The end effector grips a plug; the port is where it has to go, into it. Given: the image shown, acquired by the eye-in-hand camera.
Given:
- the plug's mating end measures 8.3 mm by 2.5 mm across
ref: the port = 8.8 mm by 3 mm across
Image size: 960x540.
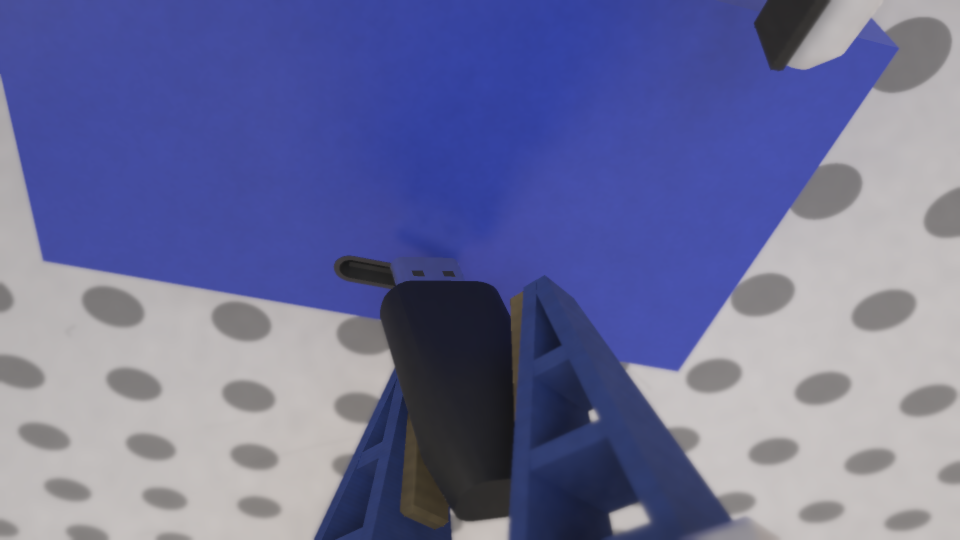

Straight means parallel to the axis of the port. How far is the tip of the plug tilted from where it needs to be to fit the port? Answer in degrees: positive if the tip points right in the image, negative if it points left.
-17°

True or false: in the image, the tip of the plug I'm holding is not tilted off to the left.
False

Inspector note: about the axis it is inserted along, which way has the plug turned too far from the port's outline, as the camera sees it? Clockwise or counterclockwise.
clockwise

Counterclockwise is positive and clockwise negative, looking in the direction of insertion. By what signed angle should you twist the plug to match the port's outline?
+2°

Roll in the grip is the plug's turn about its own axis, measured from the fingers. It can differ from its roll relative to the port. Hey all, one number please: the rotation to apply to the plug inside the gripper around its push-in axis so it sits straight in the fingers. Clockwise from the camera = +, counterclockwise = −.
30°

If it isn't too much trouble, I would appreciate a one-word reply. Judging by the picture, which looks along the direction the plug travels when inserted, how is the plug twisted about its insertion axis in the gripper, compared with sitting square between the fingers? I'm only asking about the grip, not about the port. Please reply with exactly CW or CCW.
CCW

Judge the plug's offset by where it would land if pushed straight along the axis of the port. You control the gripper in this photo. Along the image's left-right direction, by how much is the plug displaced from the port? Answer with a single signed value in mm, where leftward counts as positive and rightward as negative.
-5.6 mm

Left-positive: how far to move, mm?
5.6 mm

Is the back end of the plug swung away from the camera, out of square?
No

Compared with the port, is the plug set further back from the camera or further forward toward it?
Further forward

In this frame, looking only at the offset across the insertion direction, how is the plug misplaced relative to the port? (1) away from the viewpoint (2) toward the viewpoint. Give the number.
2

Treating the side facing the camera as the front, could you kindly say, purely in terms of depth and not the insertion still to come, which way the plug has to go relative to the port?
Toward the back
